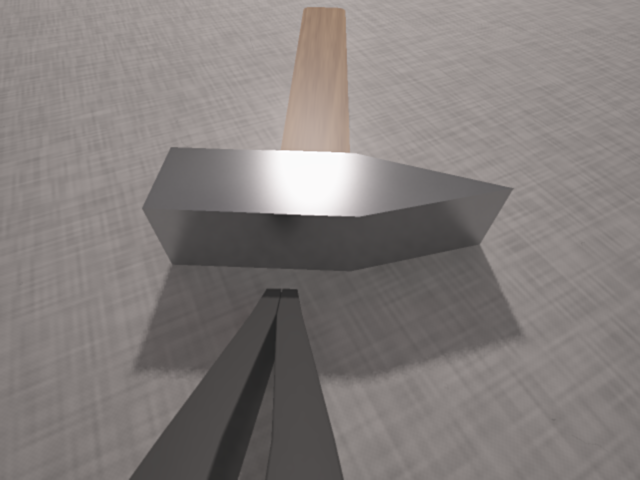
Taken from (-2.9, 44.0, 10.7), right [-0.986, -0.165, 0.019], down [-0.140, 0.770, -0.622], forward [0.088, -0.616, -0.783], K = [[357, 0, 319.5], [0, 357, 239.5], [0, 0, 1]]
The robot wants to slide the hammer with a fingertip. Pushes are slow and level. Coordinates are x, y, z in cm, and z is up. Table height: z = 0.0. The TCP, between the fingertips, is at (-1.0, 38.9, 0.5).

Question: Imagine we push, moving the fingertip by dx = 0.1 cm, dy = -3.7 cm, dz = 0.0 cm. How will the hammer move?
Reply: It slides along with almost no turn.
